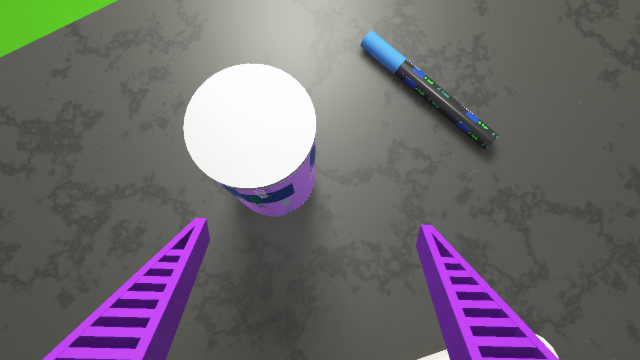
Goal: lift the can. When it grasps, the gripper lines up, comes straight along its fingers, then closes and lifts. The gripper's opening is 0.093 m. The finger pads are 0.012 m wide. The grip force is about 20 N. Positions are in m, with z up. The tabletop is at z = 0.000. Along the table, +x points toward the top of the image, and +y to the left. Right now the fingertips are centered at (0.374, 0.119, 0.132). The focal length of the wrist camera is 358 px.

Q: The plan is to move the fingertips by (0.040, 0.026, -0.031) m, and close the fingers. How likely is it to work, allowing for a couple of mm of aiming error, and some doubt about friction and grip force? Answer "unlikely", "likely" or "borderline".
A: borderline
